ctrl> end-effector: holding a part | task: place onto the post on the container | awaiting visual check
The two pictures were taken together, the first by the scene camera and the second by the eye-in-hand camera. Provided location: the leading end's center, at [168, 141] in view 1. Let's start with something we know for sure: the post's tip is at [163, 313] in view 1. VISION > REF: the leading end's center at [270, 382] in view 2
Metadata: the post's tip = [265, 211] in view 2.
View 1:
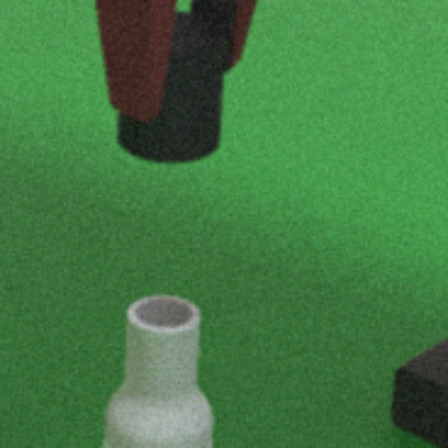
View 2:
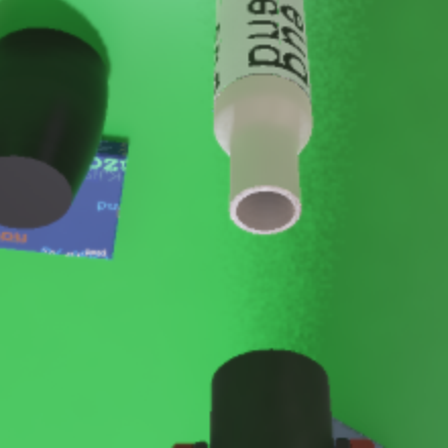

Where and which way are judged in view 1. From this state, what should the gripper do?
It's lined up and straight, so push it straight on.
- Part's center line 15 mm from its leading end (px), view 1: [172, 41]
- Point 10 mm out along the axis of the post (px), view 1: [166, 251]
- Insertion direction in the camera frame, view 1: [-0.01, 0.89, 0.46]
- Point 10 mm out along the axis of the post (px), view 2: [266, 268]
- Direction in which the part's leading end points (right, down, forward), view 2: [-0.01, -0.58, 0.82]
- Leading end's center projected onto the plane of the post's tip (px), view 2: [265, 208]
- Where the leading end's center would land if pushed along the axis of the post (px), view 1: [160, 312]
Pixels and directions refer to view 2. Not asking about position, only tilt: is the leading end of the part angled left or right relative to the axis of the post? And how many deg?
0 deg
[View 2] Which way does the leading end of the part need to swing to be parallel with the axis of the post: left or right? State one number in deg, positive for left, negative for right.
0
